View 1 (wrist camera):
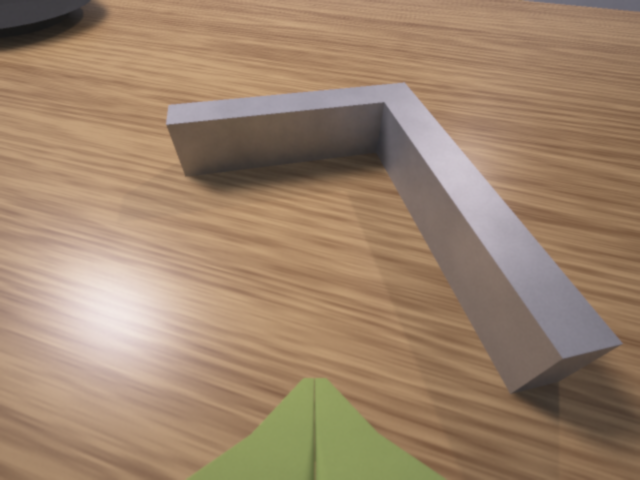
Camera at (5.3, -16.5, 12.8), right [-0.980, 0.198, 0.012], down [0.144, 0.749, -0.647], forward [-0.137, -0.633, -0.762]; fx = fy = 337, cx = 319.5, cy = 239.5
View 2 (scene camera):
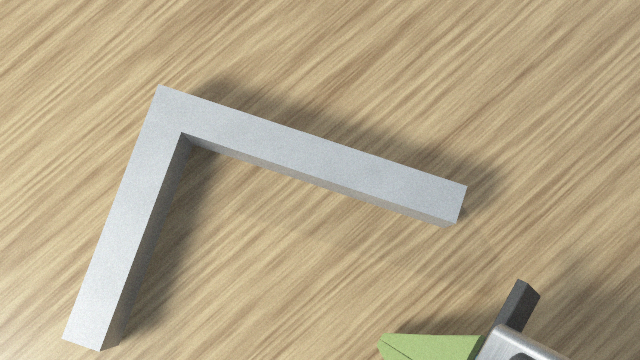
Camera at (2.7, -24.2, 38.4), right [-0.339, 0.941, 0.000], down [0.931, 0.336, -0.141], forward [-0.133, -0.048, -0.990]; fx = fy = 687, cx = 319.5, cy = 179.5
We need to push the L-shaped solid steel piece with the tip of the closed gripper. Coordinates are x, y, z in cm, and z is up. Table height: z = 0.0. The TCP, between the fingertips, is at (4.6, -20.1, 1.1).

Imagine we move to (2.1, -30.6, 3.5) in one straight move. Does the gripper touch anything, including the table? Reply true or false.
false
